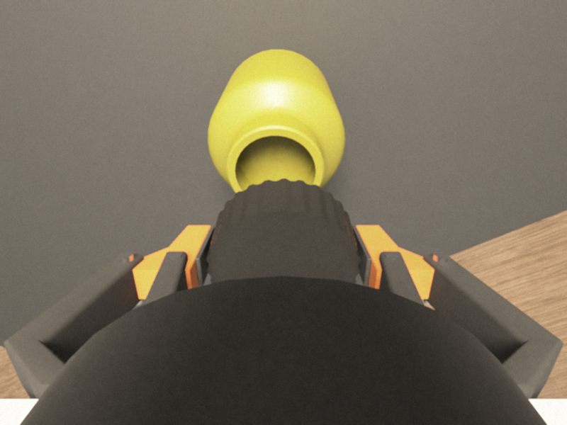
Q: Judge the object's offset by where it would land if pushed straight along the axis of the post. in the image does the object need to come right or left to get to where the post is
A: left

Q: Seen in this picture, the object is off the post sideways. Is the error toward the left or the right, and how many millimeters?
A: Toward the right, 4.1 mm

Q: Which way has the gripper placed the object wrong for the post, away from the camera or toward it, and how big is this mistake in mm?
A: Away from the camera, 5.3 mm.

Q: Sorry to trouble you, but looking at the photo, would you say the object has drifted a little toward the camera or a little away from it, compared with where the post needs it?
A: away
